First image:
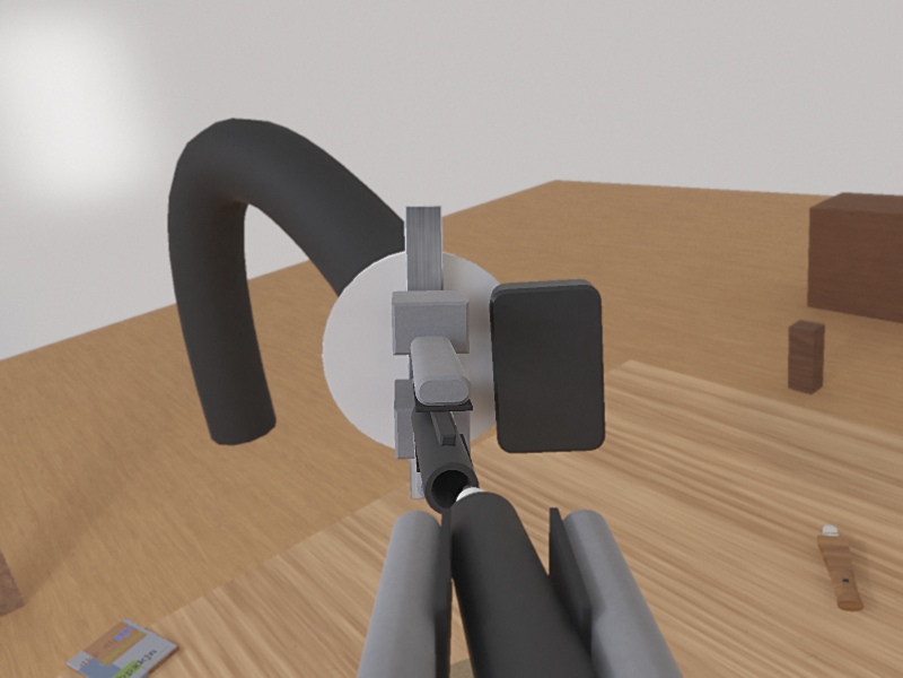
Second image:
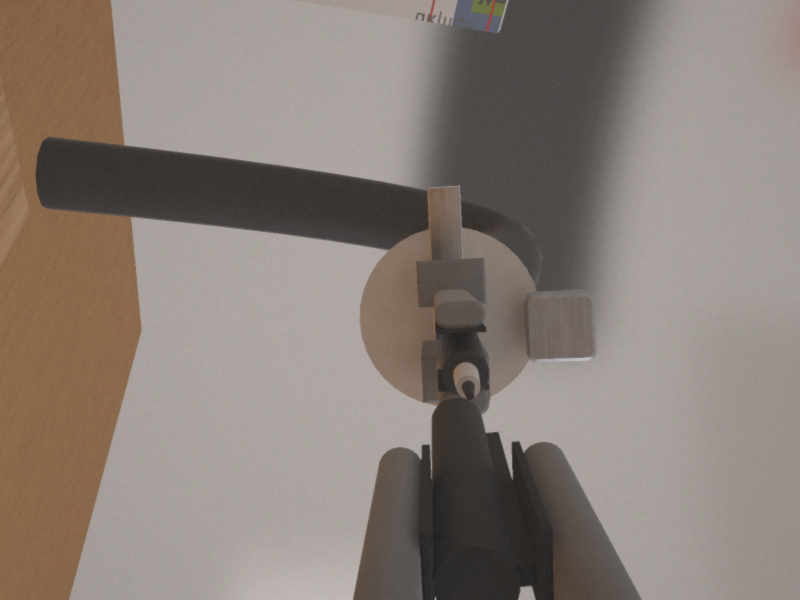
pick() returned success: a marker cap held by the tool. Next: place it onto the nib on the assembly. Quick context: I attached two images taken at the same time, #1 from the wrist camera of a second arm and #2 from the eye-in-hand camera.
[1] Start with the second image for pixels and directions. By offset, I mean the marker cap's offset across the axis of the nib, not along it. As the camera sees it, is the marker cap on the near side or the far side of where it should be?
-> the far side
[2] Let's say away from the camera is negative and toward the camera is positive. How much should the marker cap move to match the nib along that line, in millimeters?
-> +1.5 mm
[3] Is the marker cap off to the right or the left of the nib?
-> It's off to the left.
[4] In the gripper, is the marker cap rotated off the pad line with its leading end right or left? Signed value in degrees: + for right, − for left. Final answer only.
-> 0
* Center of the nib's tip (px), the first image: [468, 490]
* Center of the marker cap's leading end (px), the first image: [451, 489]
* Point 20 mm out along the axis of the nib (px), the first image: [456, 457]
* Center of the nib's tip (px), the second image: [470, 396]
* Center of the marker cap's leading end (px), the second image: [456, 421]
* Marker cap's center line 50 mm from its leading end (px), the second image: [472, 551]
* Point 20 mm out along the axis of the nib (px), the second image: [476, 428]
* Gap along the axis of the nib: 10.6 mm
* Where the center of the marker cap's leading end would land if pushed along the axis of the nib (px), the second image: [454, 404]
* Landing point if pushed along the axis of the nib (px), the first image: [457, 509]
